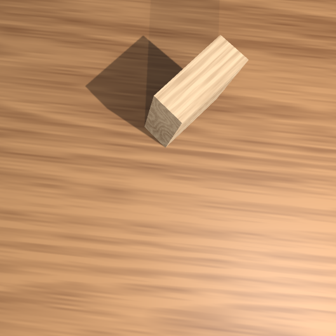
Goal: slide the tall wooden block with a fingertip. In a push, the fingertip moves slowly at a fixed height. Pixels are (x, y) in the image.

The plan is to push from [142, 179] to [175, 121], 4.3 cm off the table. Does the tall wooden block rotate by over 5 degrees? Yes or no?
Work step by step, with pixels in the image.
In the image, it goes mostly up.
The center of mass is at [189, 97]. Projected to the push's height, it's at [194, 89].
The push's line passes through the center of mass.
Pushing up, through the center of mass, slides it with almost no turn.
Answer: No
